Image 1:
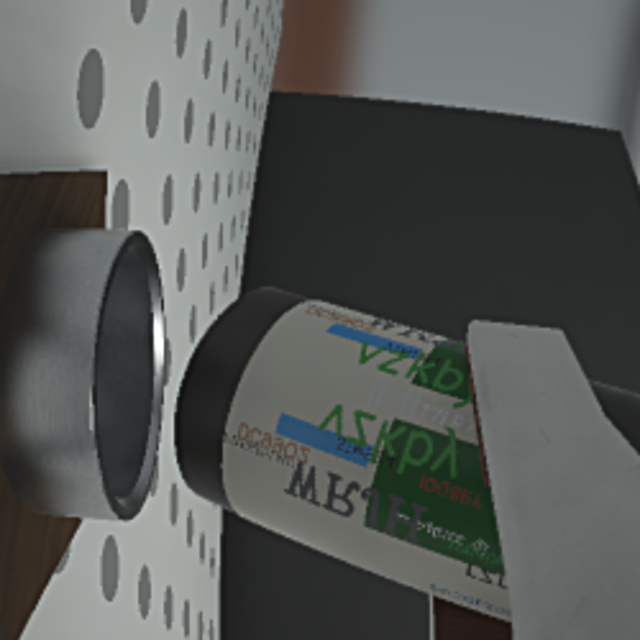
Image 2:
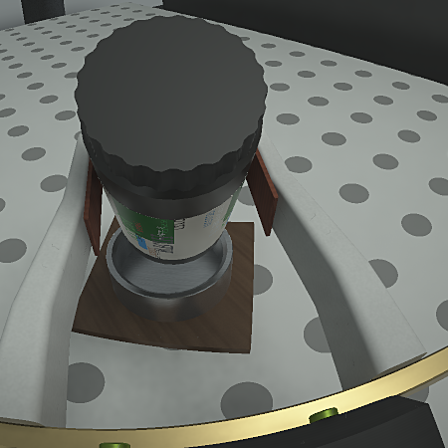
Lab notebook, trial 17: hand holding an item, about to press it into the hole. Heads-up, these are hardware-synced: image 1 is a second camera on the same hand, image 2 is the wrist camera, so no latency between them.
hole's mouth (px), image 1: (136, 375)
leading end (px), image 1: (238, 392)
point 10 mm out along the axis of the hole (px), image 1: (178, 378)
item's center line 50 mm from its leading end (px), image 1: (444, 466)
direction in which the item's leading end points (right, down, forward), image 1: [-0.93, -0.27, 0.24]
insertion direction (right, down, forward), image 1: [-0.97, -0.04, -0.22]
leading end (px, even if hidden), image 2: (173, 214)
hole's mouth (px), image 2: (169, 248)
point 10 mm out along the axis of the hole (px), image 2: (168, 235)
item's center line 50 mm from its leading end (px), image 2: (172, 172)
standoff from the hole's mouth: 23.8 mm
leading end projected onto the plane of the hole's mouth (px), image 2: (175, 247)
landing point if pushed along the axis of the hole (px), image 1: (137, 387)

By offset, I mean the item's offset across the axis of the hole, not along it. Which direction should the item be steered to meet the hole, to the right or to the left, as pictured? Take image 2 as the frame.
It should be steered to the left.

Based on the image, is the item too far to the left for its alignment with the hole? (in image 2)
No

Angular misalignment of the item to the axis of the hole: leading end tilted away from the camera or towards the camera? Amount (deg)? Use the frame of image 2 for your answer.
away, 30°

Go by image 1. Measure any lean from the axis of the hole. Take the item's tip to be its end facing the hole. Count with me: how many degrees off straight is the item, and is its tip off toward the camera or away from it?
26 degrees, away from the camera.

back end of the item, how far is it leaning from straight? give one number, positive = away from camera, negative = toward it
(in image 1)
-26°
